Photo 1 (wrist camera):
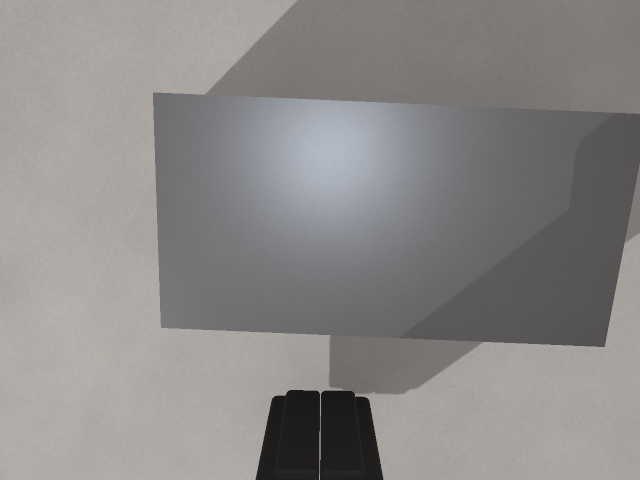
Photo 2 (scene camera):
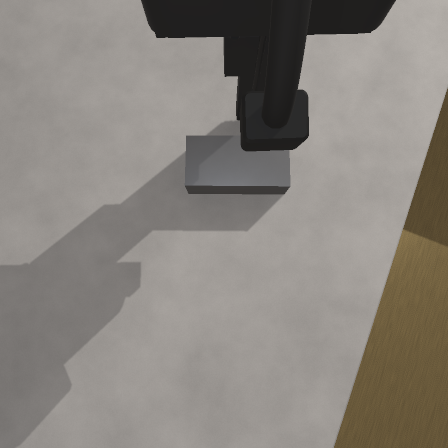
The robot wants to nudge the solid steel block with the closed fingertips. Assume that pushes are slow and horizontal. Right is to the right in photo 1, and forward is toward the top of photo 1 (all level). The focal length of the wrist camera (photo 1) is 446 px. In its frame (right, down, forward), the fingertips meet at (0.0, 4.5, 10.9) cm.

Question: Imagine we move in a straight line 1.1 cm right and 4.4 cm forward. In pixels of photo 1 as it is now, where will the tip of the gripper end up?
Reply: (369, 249)

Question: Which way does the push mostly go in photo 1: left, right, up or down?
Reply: up

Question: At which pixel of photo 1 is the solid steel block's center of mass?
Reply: (382, 216)

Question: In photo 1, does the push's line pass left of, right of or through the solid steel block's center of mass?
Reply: Through it

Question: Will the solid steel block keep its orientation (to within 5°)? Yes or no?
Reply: Yes

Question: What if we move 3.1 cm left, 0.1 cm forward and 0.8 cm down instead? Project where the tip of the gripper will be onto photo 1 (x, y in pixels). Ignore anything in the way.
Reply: (202, 403)
